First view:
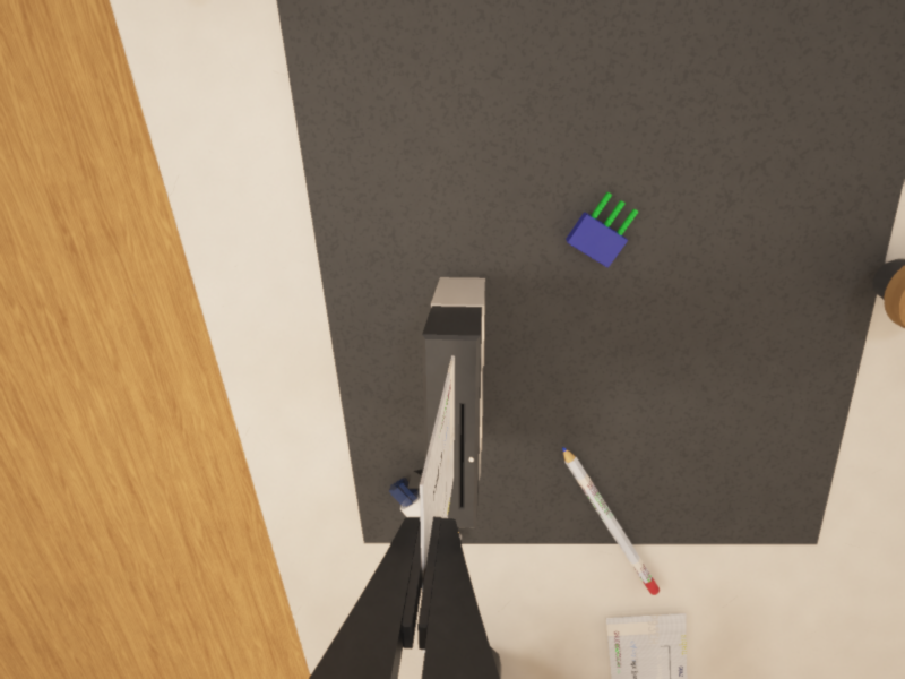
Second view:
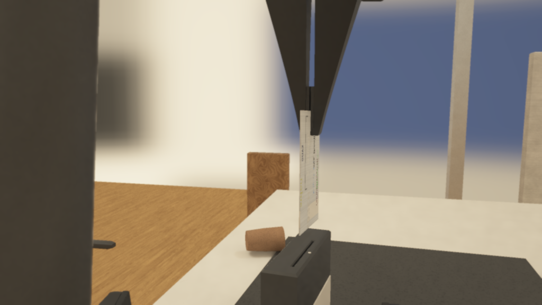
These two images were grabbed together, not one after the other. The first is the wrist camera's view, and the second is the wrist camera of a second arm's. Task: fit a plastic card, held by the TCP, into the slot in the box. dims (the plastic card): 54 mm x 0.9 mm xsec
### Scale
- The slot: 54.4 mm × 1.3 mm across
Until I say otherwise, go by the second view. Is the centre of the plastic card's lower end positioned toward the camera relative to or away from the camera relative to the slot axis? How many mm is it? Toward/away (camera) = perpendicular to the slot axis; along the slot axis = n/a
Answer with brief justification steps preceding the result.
The second view: tip at (309, 226), slot at (303, 252)
The first view: tip at (452, 417), slot at (461, 458)
Let g be the gap along the axis, d the offset away from the second view's camera, and s the offset to the right in the second view
s ≈ 3.7 mm
In the second view it looks 18.6 mm out along the axis: 0.94 g + 0.34 d = 18.6
In the first view it looks -15.9 mm out along the axis: 0.57 g - 0.78 d - 0.27 s = -15.9
Solving: g = 10.2 mm, d = 26.5 mm
=> Away, 26.5 mm
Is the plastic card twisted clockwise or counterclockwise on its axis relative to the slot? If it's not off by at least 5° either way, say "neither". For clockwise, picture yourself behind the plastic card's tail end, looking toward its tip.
neither
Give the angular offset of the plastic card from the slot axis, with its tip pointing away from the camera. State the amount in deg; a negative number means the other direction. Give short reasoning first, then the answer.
If it were straight, the plastic card would be seen about 73° from end-on
It's seen about 76° from end-on
Its tail end leans 76 - 73 = 3° away from the camera, so its tip points toward the camera
=> -3
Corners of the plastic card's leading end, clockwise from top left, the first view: (451, 358), (454, 358), (453, 472), (451, 471)
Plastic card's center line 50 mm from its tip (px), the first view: (439, 491)
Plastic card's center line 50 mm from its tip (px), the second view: (310, 160)
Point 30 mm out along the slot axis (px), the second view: (304, 209)
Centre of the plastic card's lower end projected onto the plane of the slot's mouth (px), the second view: (309, 240)
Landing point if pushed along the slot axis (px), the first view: (454, 405)
